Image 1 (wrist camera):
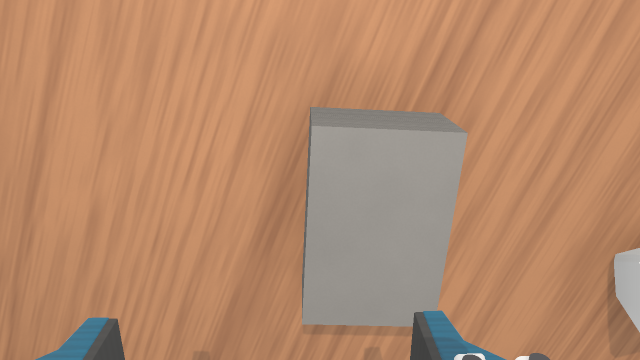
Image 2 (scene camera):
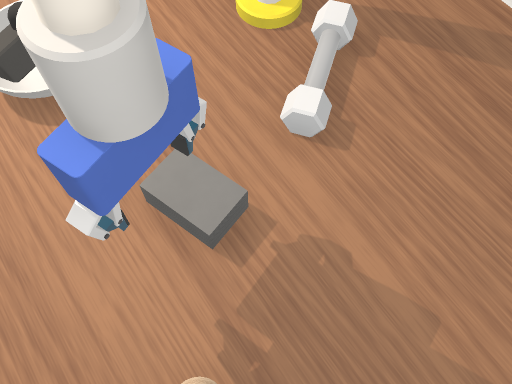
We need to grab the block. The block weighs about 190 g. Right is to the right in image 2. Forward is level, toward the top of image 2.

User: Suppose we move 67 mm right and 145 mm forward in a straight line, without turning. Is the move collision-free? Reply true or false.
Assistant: true
